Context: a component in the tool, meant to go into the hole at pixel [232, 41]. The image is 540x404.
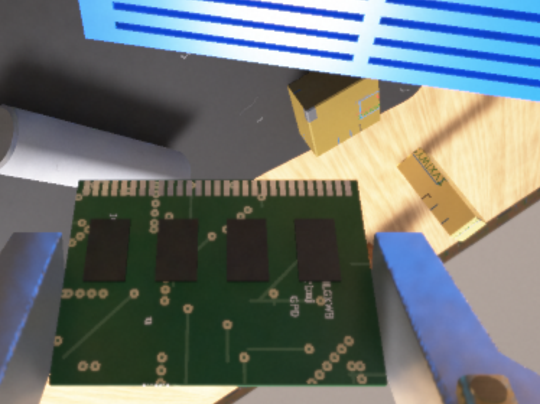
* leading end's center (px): x=218, y=180
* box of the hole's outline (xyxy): [116, 22, 352, 61]
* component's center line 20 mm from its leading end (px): x=218, y=268
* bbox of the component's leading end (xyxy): [83, 178, 352, 182]
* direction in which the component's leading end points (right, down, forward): [0.00, -0.76, 0.65]
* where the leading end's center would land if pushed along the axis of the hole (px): x=243, y=44
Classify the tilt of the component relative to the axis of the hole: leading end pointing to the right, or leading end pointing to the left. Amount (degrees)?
9° left
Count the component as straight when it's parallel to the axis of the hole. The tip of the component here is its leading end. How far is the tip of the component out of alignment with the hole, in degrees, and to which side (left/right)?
9 degrees, left
